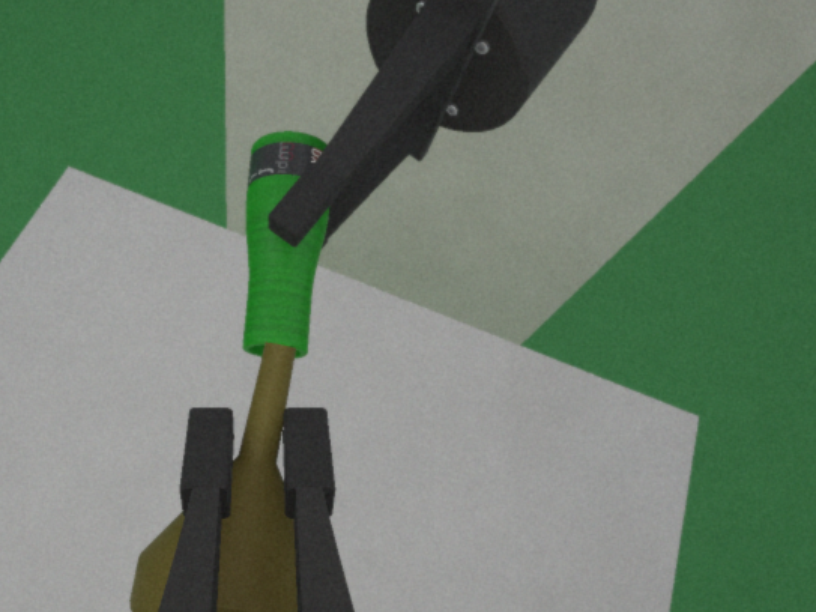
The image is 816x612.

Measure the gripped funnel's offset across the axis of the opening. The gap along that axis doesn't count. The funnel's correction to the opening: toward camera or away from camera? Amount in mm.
Away from camera, 57 mm.

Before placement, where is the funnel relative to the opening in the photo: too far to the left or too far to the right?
It's too far to the right.

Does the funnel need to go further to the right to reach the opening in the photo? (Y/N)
N

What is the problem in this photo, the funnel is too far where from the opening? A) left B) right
B

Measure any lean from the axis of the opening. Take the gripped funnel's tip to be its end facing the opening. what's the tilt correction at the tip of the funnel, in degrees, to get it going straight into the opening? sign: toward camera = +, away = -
-11°

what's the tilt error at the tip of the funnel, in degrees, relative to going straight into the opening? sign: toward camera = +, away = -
+11°

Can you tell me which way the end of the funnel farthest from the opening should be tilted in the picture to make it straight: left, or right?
Right
